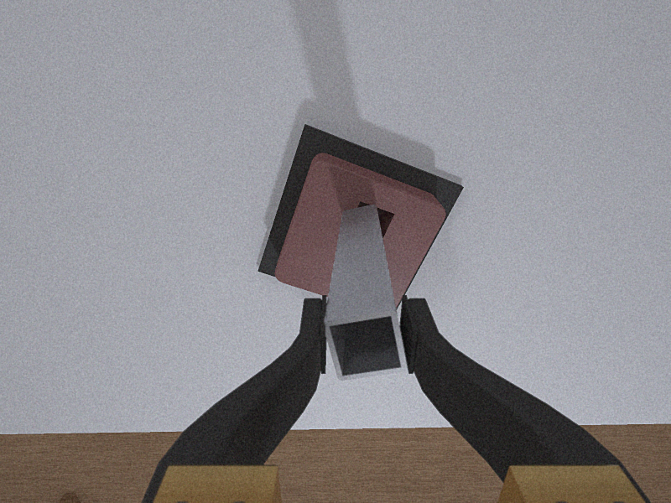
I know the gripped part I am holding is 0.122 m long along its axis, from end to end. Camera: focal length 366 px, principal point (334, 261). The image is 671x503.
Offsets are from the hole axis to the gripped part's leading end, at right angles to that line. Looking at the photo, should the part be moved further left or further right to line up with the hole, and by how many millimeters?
Further right, 4.4 mm
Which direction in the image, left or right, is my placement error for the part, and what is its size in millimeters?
Left, 4.4 mm
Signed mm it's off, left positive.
4.4 mm
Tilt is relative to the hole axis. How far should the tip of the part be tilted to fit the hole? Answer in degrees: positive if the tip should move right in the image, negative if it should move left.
-2.3°
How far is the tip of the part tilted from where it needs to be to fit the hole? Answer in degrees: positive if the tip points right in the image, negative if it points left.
+2.3°
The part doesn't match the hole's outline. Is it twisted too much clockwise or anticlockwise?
anticlockwise
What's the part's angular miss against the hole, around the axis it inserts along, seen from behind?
33.7 degrees counterclockwise
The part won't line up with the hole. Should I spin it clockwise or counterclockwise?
Spin it 33.7° clockwise.
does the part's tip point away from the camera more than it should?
yes
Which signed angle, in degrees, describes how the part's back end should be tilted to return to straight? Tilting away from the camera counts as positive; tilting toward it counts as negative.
+6.0°
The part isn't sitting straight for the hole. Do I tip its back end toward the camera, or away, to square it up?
Away
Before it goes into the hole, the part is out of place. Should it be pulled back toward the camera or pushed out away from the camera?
Pushed out
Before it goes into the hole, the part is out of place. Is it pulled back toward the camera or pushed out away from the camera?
Pulled back
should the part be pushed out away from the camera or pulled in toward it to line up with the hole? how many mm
pushed out away from the camera, 2.5 mm
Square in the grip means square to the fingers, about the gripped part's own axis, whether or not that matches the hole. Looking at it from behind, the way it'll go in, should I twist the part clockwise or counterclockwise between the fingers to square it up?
clockwise
